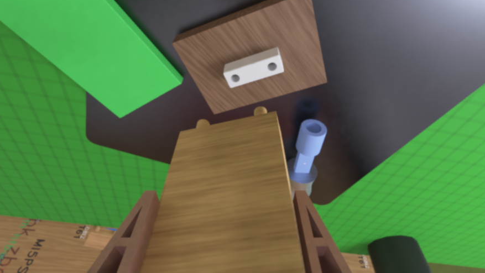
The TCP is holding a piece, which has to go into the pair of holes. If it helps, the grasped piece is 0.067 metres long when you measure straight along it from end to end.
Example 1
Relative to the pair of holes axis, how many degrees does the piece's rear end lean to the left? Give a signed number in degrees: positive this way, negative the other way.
-1

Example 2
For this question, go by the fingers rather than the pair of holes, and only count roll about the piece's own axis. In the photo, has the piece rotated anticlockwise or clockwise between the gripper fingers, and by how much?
It has rotated 15° anticlockwise between the fingers.

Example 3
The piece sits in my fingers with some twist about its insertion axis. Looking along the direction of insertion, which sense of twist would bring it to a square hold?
Clockwise

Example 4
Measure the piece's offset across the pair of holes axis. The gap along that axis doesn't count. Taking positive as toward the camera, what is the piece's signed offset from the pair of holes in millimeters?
+15.3 mm

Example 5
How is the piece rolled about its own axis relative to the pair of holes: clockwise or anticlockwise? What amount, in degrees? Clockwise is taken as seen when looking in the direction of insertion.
clockwise, 6°

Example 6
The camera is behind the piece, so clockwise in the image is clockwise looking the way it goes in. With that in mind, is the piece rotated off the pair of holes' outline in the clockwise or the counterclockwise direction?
It's rotated off in the clockwise direction.

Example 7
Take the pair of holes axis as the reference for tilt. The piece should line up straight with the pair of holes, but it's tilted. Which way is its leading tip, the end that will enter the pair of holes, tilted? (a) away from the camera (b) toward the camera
a

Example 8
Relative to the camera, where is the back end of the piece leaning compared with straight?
Toward the camera
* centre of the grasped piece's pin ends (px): (231, 117)
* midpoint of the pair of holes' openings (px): (253, 72)
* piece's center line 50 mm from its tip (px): (224, 226)
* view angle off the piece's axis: 37°
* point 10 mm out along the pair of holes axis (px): (253, 81)
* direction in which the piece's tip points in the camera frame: [0.00, -0.63, 0.78]
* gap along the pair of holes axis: 62.6 mm
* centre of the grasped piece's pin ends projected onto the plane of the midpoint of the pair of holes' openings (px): (237, 50)
